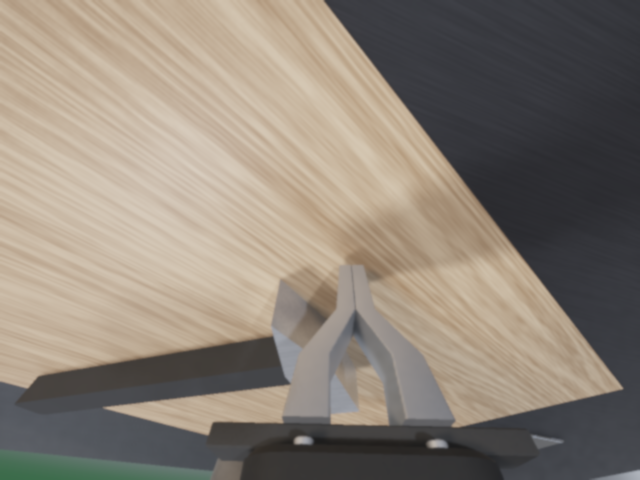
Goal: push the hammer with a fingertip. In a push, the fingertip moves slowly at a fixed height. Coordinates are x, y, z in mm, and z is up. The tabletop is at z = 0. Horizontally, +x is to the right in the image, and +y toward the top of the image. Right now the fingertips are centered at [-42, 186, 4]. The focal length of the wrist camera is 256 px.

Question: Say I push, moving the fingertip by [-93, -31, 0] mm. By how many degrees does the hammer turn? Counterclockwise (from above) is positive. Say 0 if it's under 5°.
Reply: 43
